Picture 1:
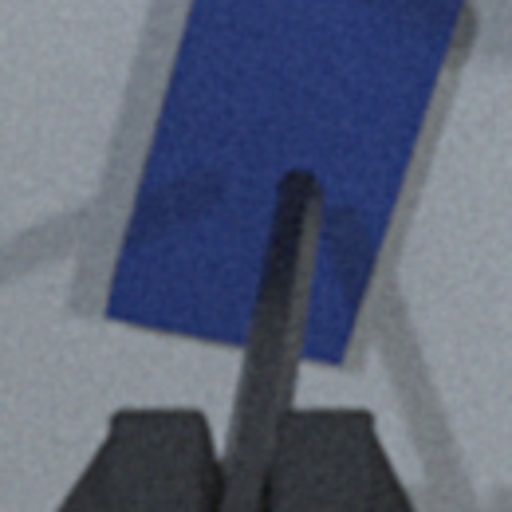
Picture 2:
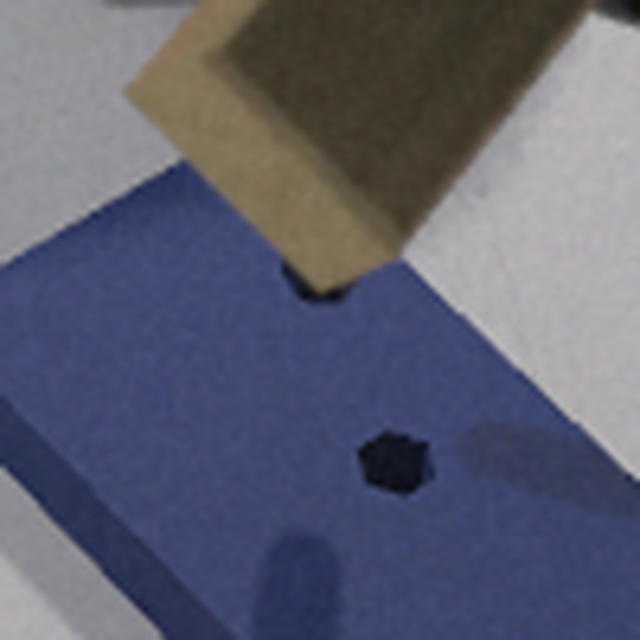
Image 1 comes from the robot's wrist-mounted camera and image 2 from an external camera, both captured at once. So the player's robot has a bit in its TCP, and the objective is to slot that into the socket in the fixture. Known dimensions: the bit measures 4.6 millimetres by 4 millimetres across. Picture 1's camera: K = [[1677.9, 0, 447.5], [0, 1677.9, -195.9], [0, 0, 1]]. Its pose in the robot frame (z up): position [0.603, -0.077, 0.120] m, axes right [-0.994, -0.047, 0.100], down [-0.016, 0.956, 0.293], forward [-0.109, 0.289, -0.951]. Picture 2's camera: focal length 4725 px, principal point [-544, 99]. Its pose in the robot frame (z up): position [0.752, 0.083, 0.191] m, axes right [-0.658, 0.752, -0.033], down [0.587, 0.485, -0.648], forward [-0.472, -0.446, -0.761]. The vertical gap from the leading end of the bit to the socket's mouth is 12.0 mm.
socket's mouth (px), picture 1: [297, 188]
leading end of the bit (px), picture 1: [301, 190]
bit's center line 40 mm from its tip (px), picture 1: [258, 431]
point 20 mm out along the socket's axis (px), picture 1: [301, 300]
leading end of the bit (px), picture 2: [322, 277]
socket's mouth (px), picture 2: [396, 463]
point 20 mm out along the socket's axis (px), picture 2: [439, 249]
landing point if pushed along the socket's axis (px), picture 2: [300, 403]
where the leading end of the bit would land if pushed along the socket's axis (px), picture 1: [299, 130]
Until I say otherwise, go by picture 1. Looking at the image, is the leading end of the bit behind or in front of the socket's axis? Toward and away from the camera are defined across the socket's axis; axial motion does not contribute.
in front
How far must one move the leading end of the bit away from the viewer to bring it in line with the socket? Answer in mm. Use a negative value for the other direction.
+6.7
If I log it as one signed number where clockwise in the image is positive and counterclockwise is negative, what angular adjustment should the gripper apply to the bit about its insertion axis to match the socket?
17°
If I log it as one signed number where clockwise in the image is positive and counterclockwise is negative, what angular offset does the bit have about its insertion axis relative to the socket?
-17°
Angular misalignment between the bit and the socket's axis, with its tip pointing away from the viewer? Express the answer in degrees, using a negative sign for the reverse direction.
+5
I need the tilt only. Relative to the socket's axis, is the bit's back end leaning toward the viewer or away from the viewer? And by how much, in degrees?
toward, 5°
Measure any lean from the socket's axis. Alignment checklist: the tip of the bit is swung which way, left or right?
right
